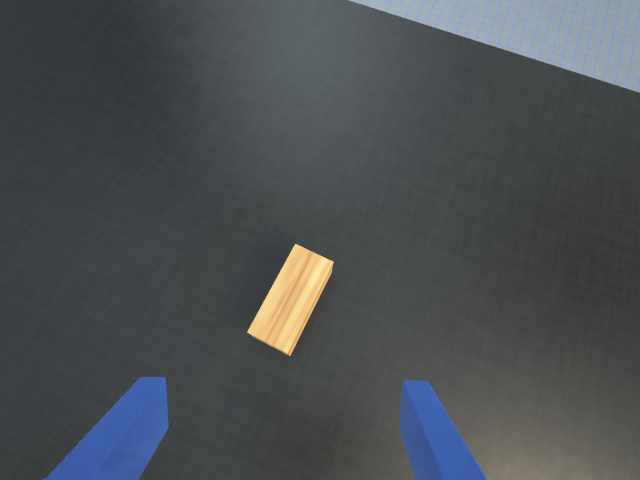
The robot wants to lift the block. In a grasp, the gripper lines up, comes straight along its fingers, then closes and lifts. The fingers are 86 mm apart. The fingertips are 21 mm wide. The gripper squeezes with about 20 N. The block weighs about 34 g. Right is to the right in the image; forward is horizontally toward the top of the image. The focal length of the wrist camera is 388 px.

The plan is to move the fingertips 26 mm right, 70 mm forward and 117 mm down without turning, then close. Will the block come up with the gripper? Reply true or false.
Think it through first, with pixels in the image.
Open fingertips: [274, 287] and [395, 289]
Their height above the table: 9 mm
Way in: a finger hits the block at [268, 316].
Answer: false

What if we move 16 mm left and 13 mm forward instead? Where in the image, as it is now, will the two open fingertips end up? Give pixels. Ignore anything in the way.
[130, 367] and [358, 370]
